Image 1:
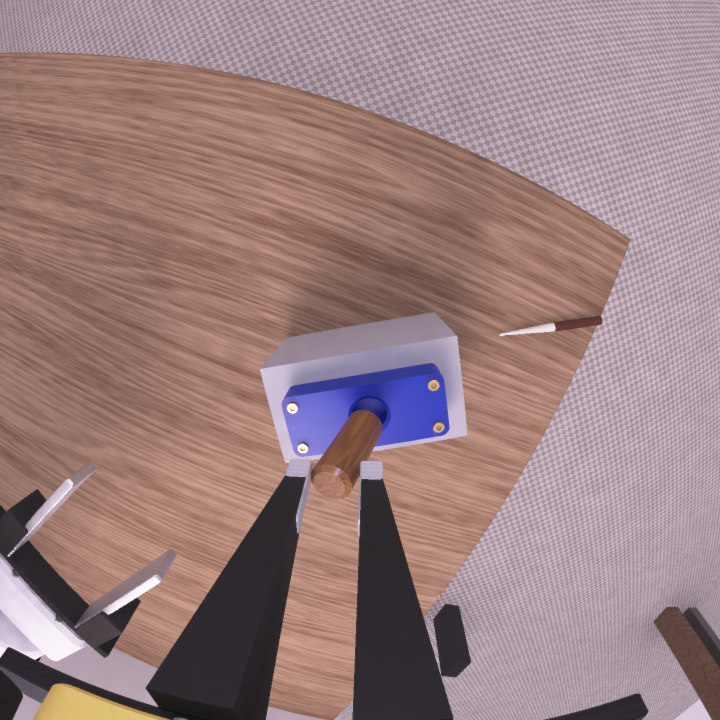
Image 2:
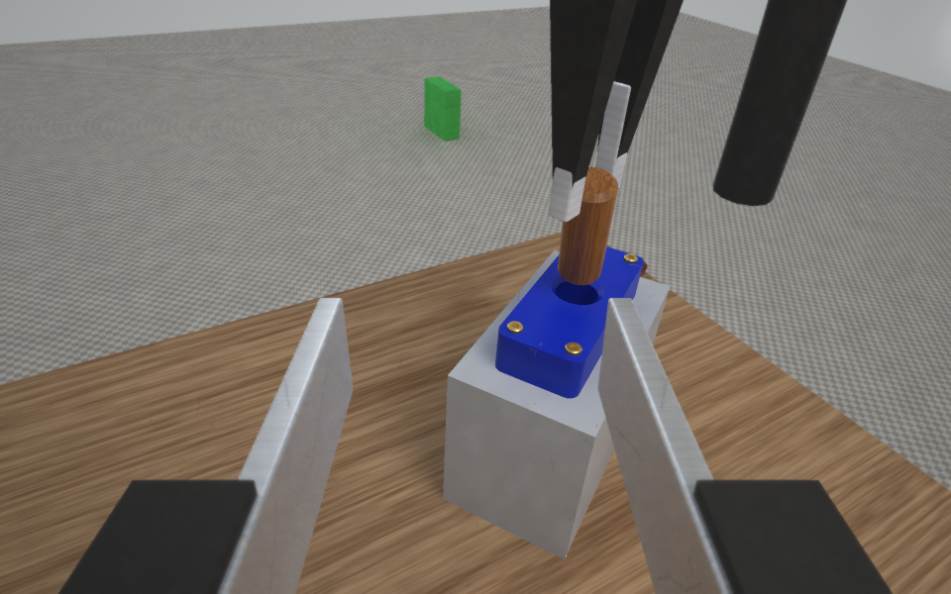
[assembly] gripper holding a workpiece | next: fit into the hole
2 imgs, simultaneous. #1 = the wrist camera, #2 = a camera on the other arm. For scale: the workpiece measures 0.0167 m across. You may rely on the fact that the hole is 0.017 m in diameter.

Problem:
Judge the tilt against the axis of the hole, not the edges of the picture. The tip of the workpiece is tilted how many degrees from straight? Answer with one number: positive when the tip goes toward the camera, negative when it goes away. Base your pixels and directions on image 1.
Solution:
+7°
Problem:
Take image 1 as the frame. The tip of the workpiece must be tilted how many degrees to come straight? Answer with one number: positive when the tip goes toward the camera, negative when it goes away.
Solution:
-7°
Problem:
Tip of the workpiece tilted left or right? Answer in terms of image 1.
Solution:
Right
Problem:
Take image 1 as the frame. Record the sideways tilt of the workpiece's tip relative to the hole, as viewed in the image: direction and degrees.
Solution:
Right, 17°
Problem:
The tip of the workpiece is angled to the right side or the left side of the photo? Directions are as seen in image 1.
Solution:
It is angled to the right side.
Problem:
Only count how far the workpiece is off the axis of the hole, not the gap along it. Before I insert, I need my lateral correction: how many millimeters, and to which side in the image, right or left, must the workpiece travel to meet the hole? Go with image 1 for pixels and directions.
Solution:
1.5 mm, right
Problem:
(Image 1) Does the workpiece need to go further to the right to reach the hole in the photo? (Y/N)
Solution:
Y
